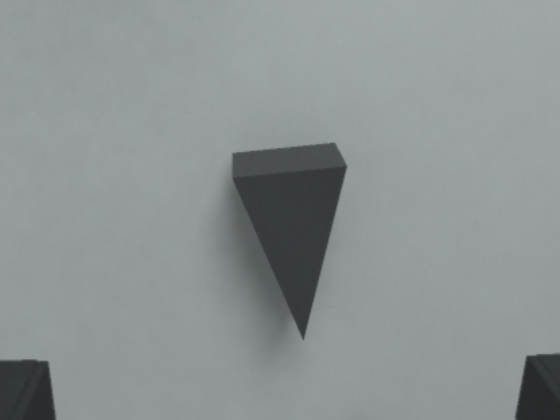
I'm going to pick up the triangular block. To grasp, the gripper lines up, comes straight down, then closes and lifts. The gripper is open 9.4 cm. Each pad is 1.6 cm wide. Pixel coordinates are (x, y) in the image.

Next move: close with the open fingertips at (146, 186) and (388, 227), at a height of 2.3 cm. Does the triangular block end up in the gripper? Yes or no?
Yes
